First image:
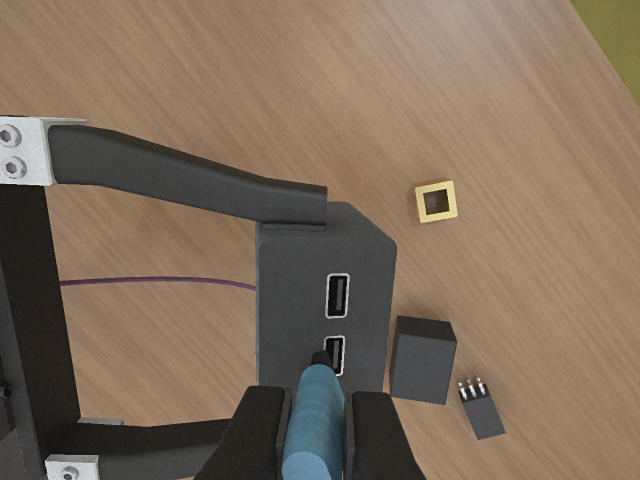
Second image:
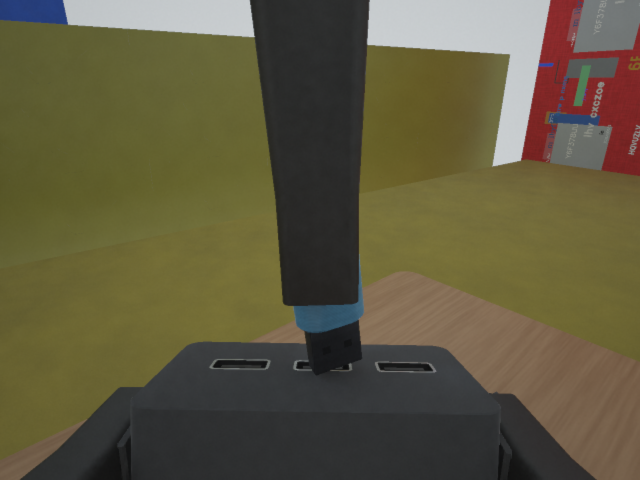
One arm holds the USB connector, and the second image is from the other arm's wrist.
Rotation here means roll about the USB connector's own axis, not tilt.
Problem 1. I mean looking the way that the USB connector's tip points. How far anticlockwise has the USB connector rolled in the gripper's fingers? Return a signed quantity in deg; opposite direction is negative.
22
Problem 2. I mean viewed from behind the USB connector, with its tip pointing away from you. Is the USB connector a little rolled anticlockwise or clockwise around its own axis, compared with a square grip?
Anticlockwise
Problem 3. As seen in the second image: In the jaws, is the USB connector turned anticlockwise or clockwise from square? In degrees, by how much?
Anticlockwise, 22°
